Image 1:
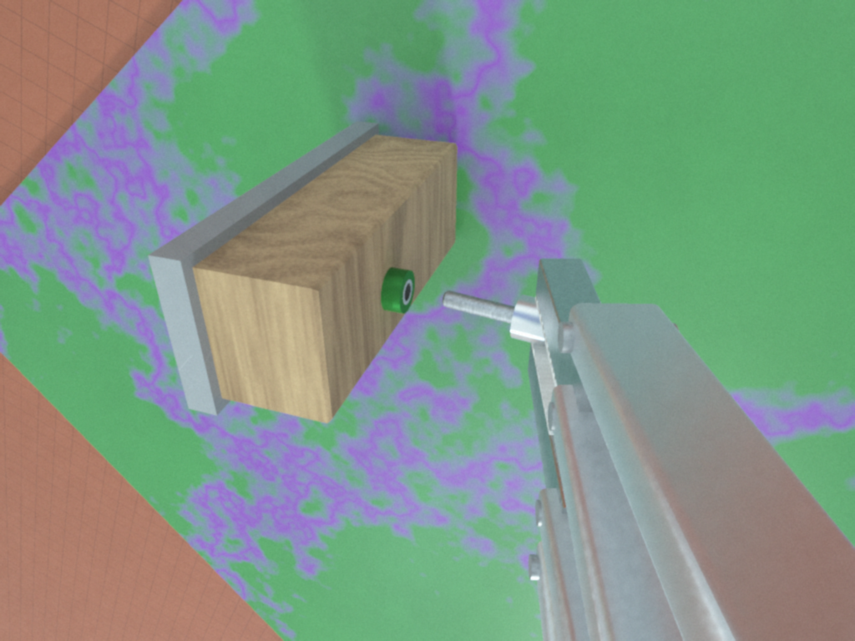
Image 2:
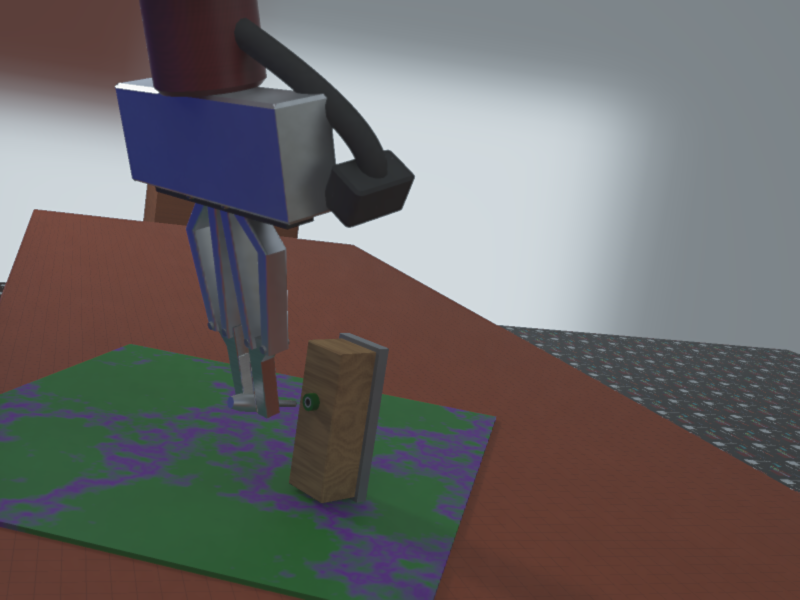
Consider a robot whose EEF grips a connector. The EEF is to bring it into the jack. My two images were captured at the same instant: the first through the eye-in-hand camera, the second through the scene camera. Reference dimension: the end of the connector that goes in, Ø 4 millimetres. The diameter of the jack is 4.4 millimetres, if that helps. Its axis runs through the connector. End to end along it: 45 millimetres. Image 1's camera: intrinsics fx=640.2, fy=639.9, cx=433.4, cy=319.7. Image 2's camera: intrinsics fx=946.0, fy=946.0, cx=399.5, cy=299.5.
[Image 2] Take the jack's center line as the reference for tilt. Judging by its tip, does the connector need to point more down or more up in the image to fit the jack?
up
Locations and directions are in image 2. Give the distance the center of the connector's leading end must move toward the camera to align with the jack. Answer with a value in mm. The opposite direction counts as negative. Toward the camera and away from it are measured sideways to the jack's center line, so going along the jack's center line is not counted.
0.0
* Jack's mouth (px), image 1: [407, 292]
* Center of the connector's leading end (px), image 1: [444, 297]
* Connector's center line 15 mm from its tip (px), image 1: [505, 313]
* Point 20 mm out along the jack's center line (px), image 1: [488, 306]
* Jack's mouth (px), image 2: [307, 402]
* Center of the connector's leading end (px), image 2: [295, 403]
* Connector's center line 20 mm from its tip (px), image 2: [267, 403]
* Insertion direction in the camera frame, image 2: [0.73, 0.00, 0.69]
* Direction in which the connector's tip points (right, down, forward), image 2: [0.73, 0.09, 0.68]
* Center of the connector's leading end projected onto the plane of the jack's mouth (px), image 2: [307, 402]
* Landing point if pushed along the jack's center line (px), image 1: [407, 291]
